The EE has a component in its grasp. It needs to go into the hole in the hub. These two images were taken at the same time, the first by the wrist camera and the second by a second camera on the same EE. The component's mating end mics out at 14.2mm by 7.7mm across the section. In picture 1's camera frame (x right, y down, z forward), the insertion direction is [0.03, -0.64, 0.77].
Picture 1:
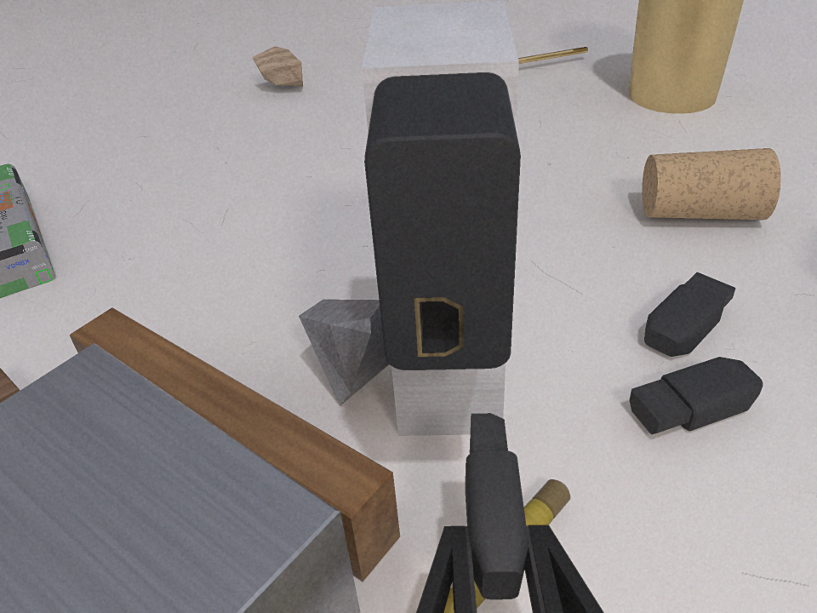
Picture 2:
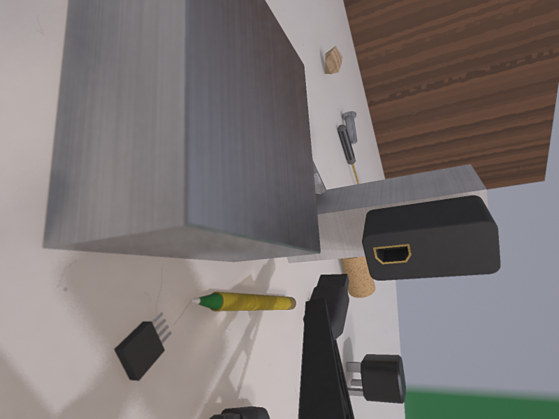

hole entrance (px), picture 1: (439, 327)
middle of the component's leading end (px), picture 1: (486, 432)
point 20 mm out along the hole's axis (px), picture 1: (440, 397)
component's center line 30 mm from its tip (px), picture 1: (497, 550)
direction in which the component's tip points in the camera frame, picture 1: [0.01, -0.66, 0.75]
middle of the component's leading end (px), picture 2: (335, 279)
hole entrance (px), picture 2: (392, 254)
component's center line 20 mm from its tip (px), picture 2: (327, 307)
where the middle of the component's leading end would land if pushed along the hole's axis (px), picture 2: (336, 276)
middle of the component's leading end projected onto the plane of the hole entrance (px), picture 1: (485, 421)

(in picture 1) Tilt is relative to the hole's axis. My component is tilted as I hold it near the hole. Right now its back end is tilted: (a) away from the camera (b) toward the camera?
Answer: a

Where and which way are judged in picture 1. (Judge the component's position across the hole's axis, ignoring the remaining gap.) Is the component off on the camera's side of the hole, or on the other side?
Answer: the other side

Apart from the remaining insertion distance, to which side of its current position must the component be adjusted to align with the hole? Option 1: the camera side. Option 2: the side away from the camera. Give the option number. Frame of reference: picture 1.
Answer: 1

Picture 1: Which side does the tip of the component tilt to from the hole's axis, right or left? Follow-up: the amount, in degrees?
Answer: left, 1°

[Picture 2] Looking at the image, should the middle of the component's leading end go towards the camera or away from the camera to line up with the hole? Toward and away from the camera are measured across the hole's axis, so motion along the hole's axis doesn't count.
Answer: towards

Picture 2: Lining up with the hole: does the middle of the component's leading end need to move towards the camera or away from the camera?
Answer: towards

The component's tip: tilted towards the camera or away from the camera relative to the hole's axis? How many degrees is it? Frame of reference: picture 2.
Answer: towards, 1°
